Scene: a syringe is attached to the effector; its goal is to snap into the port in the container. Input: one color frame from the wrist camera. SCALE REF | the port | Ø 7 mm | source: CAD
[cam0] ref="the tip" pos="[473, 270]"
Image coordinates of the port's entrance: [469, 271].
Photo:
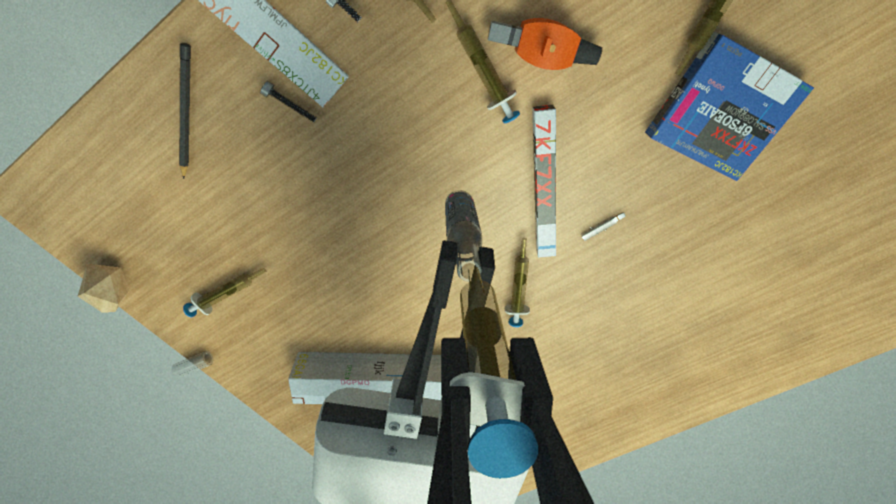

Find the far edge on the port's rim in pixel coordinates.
[470, 278]
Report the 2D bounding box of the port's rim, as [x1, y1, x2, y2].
[460, 263, 477, 279]
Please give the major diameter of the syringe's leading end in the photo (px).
11
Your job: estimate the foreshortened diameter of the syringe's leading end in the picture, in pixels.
10
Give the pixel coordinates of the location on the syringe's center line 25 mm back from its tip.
[478, 301]
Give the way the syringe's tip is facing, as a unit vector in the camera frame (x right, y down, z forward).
[-0.02, -0.37, 0.93]
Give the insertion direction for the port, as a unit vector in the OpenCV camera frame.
[-0.02, -0.37, 0.93]
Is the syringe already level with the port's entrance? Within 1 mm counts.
no
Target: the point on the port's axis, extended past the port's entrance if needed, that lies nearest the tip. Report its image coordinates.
[470, 281]
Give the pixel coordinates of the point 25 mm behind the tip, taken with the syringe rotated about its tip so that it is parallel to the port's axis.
[478, 301]
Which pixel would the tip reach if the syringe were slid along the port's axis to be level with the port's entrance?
[471, 260]
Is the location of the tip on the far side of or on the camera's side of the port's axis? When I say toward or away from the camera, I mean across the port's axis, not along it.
camera's side
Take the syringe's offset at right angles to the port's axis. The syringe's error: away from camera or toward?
Toward the camera.
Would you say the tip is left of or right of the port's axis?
right
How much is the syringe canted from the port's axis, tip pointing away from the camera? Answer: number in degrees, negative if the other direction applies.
0
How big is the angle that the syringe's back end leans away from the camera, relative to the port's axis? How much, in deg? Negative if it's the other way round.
0
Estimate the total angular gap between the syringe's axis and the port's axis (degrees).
0
